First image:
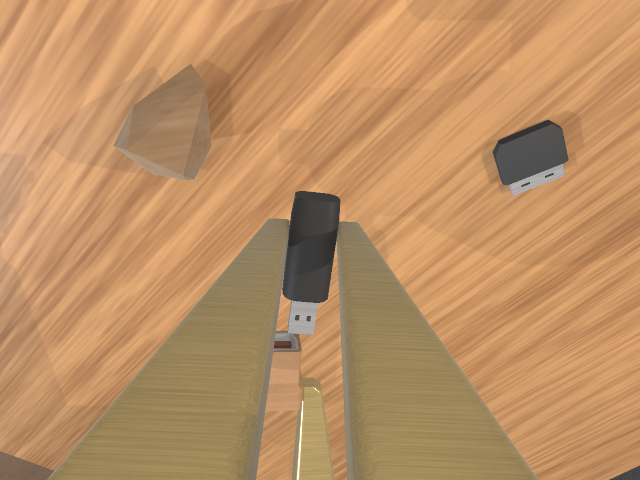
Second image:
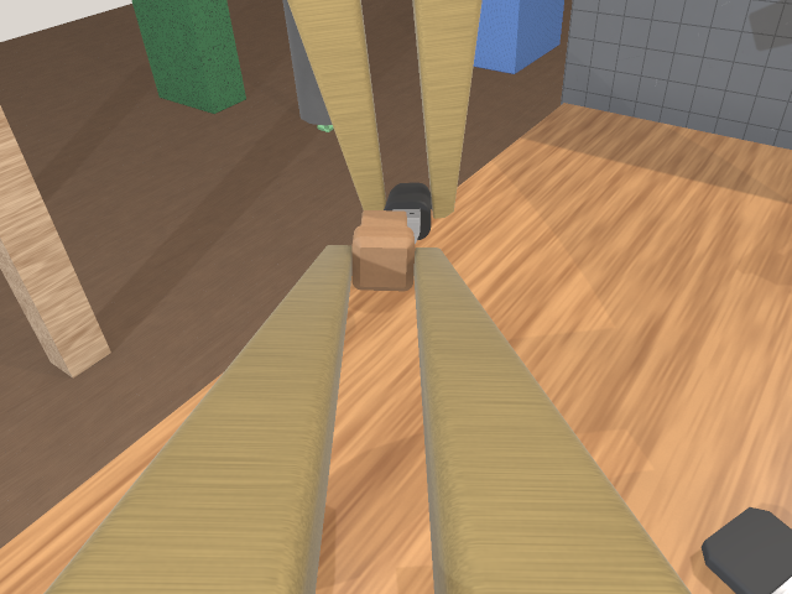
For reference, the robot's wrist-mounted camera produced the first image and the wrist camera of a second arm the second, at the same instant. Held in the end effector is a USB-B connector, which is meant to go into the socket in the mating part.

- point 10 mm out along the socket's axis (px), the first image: [283, 314]
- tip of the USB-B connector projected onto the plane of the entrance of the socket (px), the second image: [405, 235]
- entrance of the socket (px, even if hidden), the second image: [384, 230]
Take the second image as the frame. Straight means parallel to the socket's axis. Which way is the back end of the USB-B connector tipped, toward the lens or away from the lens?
Away from the lens
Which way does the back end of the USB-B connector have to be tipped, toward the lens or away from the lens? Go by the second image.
Toward the lens
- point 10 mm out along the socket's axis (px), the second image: [384, 217]
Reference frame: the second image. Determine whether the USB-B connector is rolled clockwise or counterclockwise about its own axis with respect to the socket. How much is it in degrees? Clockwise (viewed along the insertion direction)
4° clockwise
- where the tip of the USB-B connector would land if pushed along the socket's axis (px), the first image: [299, 337]
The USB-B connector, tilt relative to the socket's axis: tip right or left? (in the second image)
left
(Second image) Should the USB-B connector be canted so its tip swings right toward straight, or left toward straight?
Right
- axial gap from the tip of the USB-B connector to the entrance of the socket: 3 mm
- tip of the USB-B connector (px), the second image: [405, 231]
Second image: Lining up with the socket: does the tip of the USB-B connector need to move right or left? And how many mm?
6 mm left
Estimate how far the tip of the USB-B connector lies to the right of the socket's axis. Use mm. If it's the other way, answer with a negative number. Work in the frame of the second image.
6
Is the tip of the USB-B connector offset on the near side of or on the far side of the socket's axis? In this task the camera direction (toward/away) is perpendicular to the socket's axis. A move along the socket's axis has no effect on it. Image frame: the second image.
far side
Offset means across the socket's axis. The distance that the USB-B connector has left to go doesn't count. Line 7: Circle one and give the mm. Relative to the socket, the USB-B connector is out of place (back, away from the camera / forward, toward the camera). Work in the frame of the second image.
Back, away from the camera, 2 mm
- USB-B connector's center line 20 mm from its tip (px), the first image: [307, 270]
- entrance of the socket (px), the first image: [281, 341]
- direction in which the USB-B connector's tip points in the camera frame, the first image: [-0.13, 0.95, 0.29]
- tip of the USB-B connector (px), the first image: [300, 329]
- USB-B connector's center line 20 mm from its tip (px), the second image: [408, 214]
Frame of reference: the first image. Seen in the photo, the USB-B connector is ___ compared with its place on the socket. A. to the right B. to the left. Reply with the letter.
A
